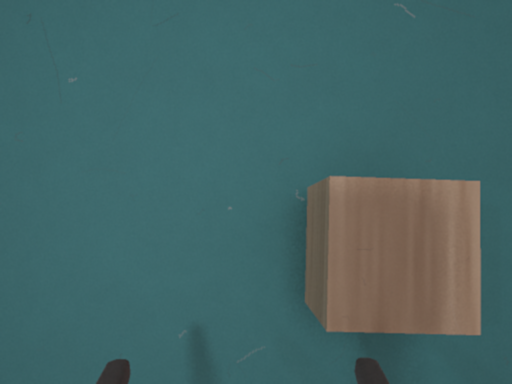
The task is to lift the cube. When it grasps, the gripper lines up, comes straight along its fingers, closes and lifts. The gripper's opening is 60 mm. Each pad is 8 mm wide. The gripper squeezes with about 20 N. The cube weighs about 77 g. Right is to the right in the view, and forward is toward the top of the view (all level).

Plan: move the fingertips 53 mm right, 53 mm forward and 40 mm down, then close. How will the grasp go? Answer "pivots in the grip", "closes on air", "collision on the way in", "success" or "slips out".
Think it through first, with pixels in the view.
Open fingertips: [306, 182] and [467, 183]
Their height above the table: 34 mm
Way in: clear.
The fingers overlap it by 19 mm from their tips.
Width at the pads: 50 mm
Once gripped, the pads press on it head-on.
Weight: about 77 g
Center of mass: [380, 249]
The pads can hold that.
Answer: success
